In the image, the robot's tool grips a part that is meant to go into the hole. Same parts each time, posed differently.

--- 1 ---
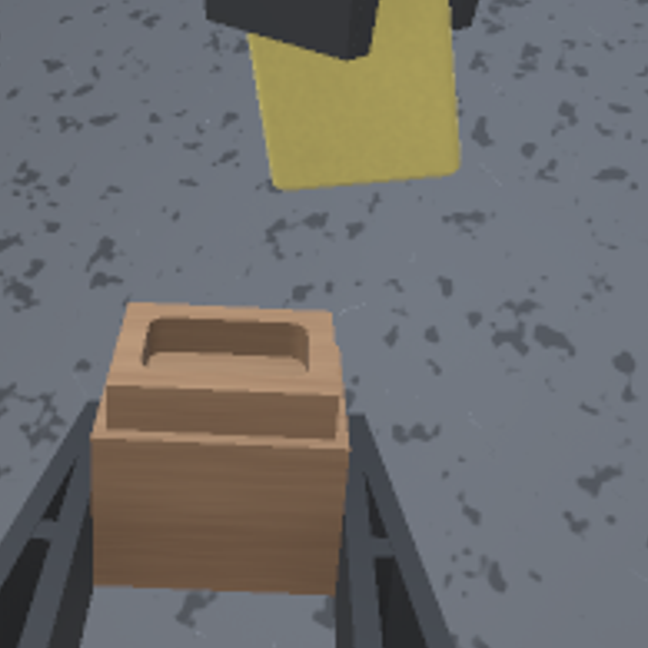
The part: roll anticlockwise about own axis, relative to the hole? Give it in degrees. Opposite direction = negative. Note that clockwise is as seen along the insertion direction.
-5

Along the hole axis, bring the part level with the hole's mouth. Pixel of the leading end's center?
[343, 398]

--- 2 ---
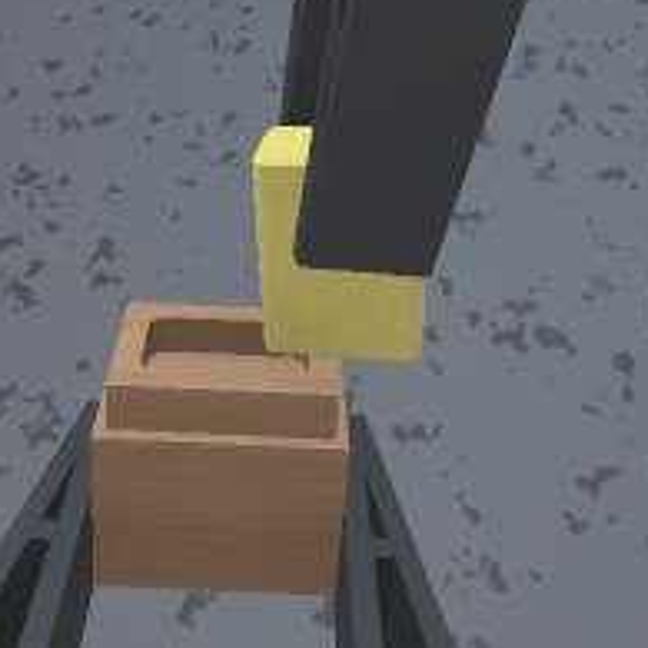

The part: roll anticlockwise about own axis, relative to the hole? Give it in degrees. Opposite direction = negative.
-11

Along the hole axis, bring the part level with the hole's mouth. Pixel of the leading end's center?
[344, 345]

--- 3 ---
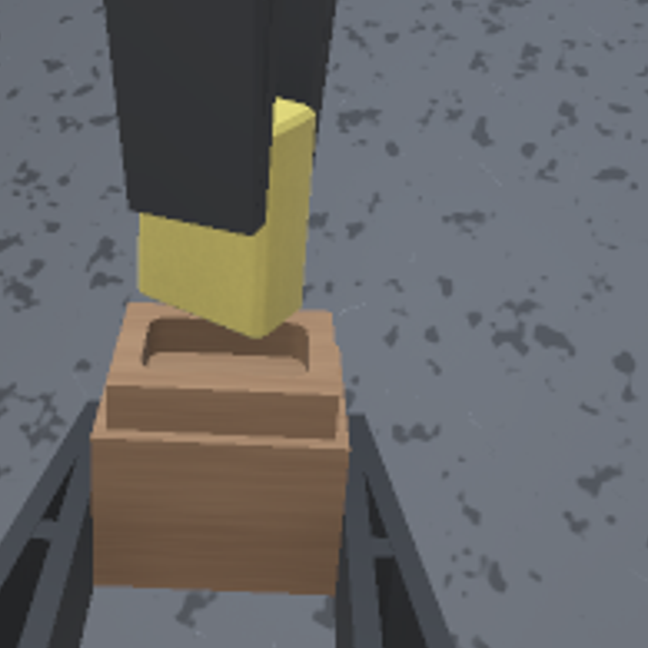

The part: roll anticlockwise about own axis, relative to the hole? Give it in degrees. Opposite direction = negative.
-32

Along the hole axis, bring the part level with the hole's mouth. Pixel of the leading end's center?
[218, 335]

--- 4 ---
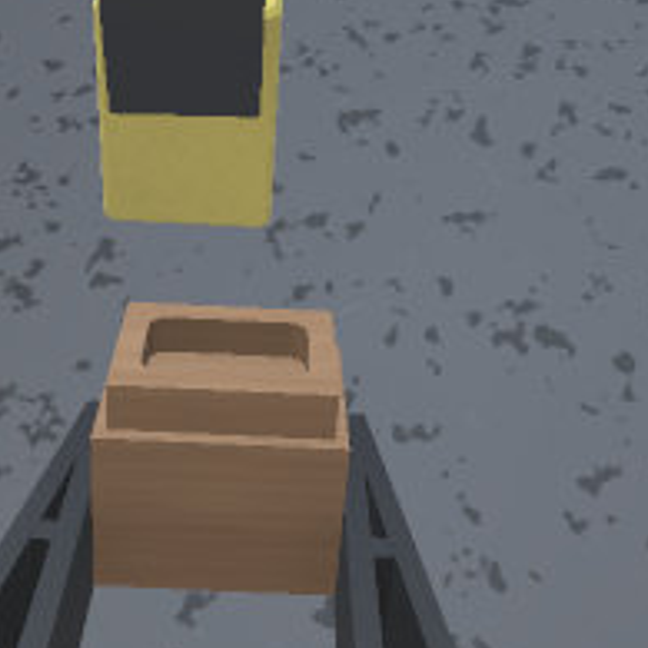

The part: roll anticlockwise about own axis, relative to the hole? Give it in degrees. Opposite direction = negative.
0

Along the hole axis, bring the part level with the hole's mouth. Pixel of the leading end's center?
[187, 342]

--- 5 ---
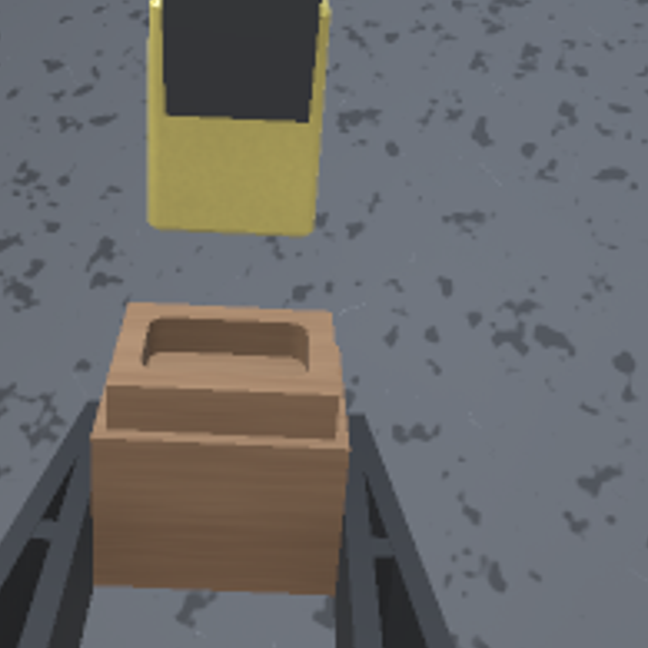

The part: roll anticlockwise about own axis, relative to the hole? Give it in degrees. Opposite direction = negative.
0

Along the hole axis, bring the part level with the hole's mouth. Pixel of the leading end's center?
[227, 345]

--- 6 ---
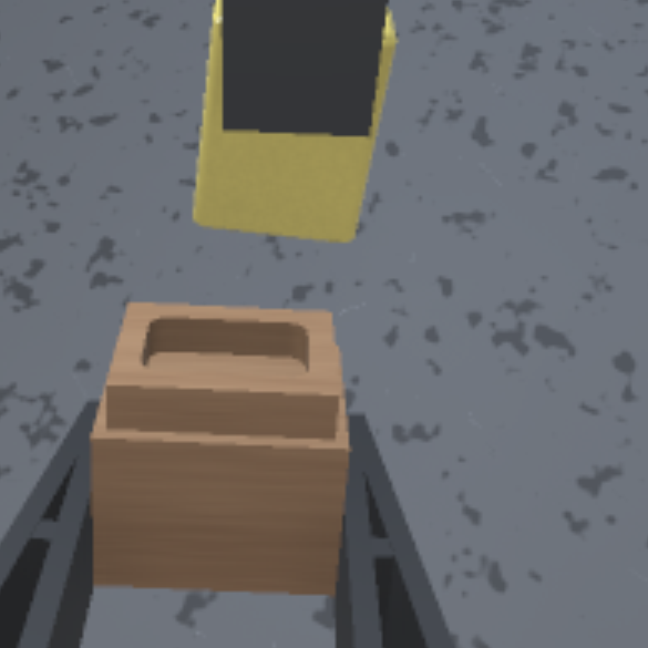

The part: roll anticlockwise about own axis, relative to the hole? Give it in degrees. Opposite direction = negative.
0

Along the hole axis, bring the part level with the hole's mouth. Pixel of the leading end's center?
[266, 340]

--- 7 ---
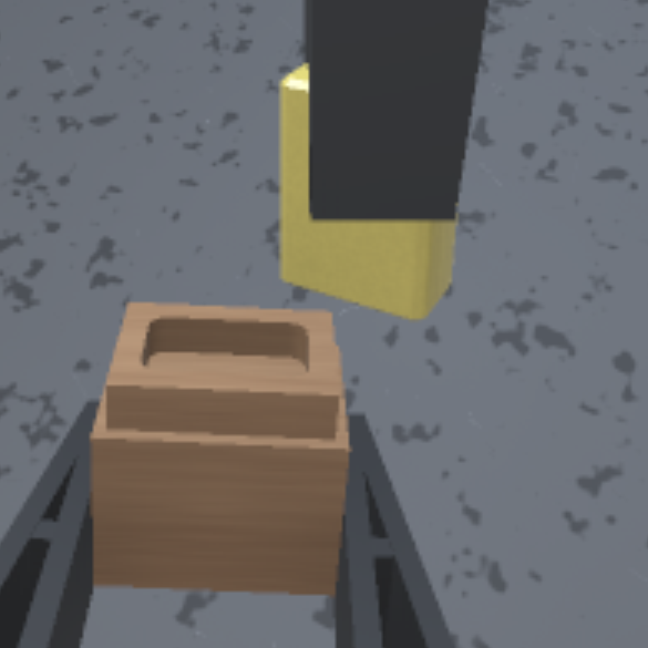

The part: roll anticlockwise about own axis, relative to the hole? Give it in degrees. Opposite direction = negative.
-29

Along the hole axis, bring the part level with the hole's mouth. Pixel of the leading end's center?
[358, 350]

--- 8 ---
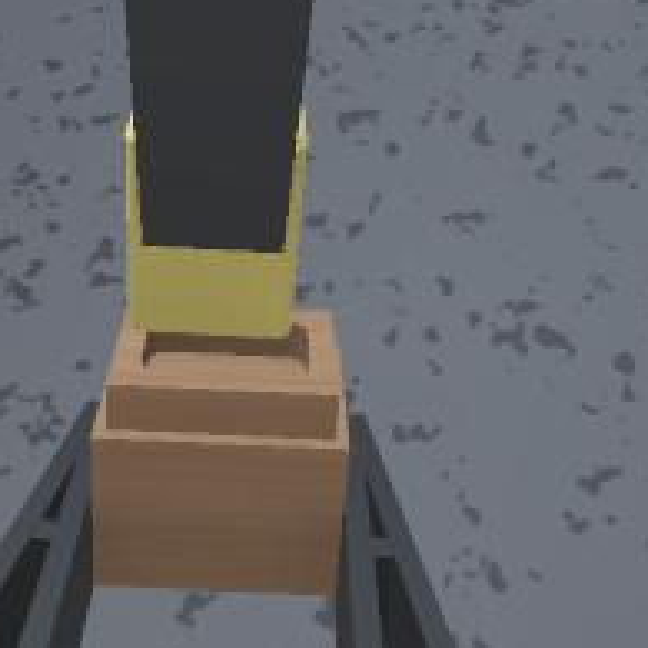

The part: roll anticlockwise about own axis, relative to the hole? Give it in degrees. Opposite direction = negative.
0

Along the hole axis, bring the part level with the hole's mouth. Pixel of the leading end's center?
[210, 351]
